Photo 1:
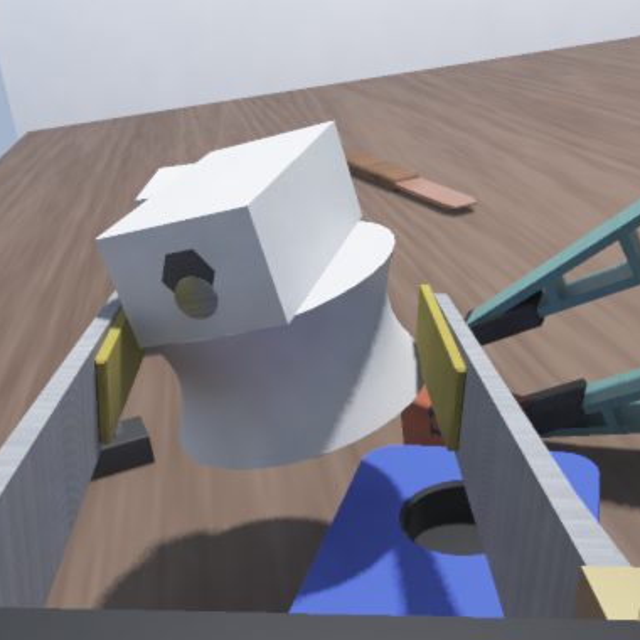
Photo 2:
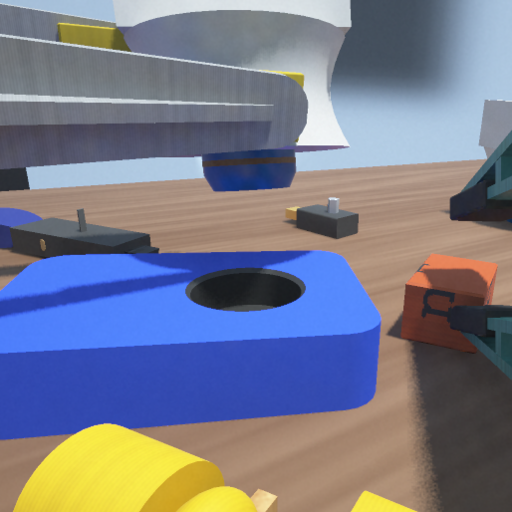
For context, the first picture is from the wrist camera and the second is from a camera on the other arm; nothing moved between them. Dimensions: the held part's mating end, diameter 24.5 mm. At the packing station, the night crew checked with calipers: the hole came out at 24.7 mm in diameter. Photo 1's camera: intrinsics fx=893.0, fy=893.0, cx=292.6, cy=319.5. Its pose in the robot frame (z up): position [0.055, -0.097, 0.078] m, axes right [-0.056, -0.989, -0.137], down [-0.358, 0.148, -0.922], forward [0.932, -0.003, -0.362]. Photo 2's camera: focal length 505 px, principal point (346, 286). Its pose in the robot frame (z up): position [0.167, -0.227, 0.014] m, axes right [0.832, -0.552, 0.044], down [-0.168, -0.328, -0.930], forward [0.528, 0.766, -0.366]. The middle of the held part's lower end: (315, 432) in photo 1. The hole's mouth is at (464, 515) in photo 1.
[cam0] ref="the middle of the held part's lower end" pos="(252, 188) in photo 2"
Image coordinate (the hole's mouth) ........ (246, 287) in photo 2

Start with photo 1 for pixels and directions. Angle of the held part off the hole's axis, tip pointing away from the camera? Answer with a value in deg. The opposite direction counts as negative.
+1
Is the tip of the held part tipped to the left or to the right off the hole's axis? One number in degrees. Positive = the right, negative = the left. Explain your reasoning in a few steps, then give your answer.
Tip at (315, 432)
50 mm back along its center line: (239, 212)
If it were straight, that would be at (282, 202)
The difference has a component of 43.8 px to the left
At about 5.2 px/mm, that's 43.8 / 5.2 = 8.4 mm
Its top leans asin(8.4 / 50) = 10° that way, so its tip points to the right
Answer: +10
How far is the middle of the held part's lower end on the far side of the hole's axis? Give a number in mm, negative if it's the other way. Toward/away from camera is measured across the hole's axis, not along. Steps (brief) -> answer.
Photo 1: tip at (315, 432), hole at (464, 515)
Photo 2: tip at (252, 188), hole at (246, 287)
Let g be the gap along the axis, d the offset away from photo 1's camera, and s the offset to the right in photo 1
s ≈ -28.6 mm
In photo 1 it looks 18.3 mm out along the axis: 0.82 g + 0.56 d + 0.05 s = 18.3
In photo 2 it looks 2.2 mm across the axis (right is positive): 0.96 d + 0.29 s = 2.2
Solving: g = 16.6 mm, d = 10.9 mm
Answer: +10.9
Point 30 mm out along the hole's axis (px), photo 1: (454, 383)
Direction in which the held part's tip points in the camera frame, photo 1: [0.30, 0.88, 0.36]
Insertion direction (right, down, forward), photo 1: [0.14, 0.92, 0.36]
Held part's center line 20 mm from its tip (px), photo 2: (245, 111)
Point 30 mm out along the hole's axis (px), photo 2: (242, 151)
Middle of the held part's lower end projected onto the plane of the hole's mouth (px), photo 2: (253, 247)
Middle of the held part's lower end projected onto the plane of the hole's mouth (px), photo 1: (325, 498)
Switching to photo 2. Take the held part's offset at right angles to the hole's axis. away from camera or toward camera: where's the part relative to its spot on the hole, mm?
away from camera, 30.6 mm
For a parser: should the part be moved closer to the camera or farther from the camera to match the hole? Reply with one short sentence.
It should be moved closer to the camera.
